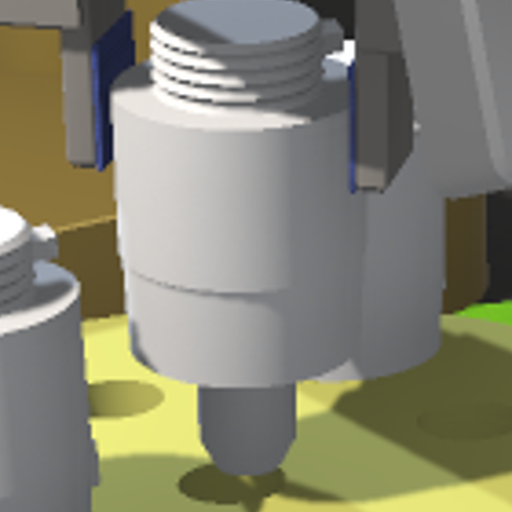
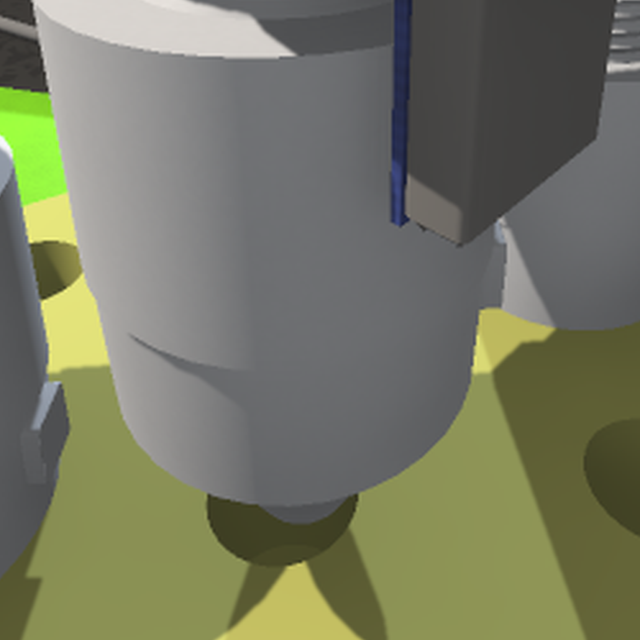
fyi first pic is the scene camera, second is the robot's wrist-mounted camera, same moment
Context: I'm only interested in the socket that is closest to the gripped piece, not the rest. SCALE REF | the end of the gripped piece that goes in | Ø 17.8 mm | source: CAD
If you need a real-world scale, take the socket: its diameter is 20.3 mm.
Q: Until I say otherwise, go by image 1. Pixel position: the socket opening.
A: (233, 481)
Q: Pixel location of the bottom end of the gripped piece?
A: (248, 461)
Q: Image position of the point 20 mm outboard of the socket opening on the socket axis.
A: (226, 379)
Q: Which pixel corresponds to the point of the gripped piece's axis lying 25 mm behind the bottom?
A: (245, 334)
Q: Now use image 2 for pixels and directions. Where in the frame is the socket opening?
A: (283, 492)
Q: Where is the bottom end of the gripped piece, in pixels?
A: (303, 477)
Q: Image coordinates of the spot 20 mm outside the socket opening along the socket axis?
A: (276, 375)
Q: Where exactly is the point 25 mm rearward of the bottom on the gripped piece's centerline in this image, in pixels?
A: (297, 332)
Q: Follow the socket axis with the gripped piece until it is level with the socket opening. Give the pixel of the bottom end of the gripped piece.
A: (304, 498)
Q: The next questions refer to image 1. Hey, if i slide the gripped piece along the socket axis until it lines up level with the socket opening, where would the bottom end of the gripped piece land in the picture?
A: (249, 480)
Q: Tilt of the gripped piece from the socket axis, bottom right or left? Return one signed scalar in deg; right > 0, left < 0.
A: -2
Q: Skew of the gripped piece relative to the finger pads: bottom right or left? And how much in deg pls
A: 0°
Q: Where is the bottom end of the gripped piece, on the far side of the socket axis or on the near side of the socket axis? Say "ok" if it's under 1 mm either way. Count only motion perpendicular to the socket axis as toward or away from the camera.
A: ok
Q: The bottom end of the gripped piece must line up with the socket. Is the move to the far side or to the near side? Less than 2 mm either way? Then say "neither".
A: neither
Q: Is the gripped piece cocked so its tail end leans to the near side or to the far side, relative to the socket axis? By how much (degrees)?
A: 3° to the near side
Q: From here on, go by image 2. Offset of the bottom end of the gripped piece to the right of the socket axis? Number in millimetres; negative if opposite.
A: 2.8
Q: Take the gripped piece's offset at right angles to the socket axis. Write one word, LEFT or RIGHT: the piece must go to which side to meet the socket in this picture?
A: LEFT
